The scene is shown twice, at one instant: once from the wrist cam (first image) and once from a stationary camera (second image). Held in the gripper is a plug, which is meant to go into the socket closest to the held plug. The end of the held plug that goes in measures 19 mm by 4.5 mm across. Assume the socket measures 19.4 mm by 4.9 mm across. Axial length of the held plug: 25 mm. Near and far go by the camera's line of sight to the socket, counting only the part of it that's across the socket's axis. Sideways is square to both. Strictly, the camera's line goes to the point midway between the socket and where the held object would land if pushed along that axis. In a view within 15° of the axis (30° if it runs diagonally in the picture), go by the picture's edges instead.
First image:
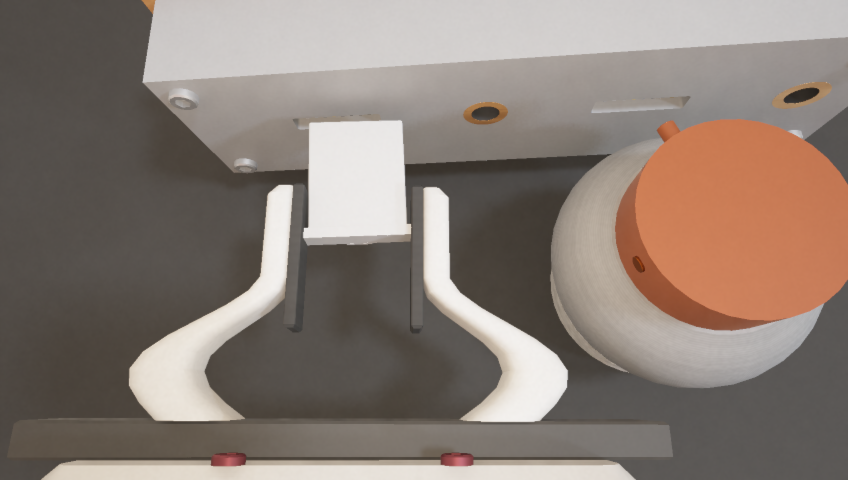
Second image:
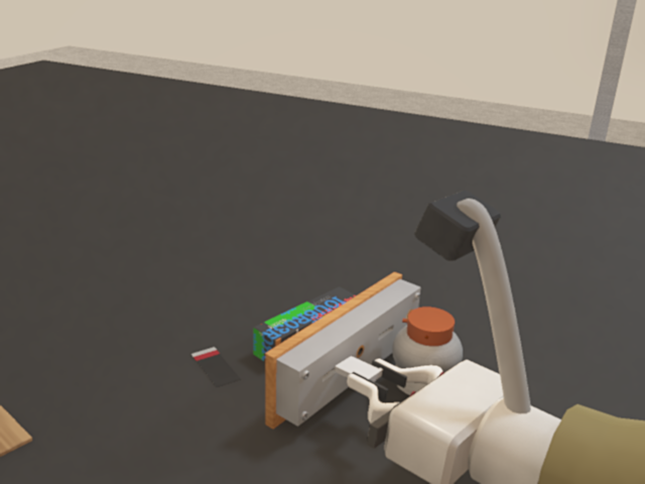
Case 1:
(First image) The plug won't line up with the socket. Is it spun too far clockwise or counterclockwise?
It's spun 7° too far clockwise.
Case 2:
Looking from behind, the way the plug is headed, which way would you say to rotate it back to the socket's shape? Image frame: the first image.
Counterclockwise.
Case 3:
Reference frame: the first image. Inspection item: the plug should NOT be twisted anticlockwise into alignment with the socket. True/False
False
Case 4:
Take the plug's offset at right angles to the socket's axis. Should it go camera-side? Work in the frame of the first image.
No.
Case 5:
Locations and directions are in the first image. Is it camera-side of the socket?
Yes.
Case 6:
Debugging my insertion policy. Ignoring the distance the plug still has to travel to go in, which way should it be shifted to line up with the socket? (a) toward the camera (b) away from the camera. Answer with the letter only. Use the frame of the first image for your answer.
b
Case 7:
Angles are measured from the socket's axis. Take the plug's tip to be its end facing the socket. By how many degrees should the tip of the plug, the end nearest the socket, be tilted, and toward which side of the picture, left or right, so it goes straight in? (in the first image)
2° to the right
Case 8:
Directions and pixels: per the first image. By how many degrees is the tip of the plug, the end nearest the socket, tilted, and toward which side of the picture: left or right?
2° to the left
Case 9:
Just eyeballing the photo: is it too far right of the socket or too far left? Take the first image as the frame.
It's too far right.
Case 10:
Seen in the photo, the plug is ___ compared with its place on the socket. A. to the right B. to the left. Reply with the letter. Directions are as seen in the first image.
A
